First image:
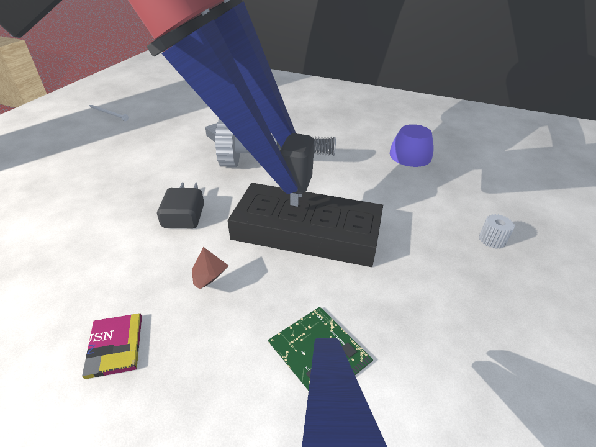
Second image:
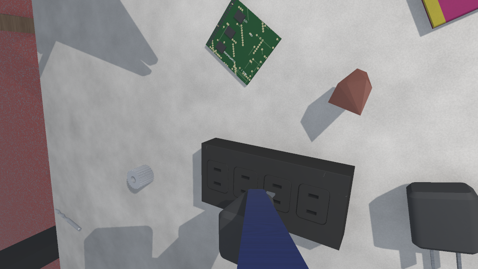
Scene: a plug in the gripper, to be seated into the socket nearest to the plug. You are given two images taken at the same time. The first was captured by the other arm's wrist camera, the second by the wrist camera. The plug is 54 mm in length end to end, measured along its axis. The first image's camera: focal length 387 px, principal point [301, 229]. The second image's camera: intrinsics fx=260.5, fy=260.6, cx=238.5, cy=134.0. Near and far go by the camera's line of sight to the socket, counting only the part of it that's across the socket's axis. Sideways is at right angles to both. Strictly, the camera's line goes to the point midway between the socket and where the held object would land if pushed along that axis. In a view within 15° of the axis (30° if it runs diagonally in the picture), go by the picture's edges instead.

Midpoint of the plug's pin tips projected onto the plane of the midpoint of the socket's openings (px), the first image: [295, 209]
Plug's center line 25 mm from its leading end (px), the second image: [255, 217]
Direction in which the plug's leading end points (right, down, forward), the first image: [-0.03, 0.75, 0.66]
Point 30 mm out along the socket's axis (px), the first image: [294, 180]
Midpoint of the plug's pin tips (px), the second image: [270, 200]
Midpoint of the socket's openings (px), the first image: [294, 210]

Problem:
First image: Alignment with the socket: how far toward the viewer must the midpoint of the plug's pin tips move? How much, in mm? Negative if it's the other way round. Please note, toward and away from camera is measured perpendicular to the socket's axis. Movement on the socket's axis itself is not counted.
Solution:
1.9

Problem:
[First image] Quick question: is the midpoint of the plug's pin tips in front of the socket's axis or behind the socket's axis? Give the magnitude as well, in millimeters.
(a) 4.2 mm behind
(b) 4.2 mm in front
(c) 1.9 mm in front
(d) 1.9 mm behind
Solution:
d

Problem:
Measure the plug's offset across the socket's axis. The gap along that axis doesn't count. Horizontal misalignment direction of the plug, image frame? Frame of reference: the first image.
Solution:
right
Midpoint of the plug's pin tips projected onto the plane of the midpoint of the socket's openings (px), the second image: [275, 196]

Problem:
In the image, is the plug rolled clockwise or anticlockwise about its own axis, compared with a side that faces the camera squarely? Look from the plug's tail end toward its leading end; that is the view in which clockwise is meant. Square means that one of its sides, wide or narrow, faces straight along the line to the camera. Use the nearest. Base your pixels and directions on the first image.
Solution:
Clockwise
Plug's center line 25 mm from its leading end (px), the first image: [296, 175]
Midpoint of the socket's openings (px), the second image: [276, 193]
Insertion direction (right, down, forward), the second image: [0.50, -0.21, 0.84]
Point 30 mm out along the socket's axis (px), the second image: [258, 212]
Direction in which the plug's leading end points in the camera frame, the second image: [0.51, -0.21, 0.83]
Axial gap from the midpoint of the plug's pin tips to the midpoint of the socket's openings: 8.1 mm
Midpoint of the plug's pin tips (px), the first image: [296, 201]
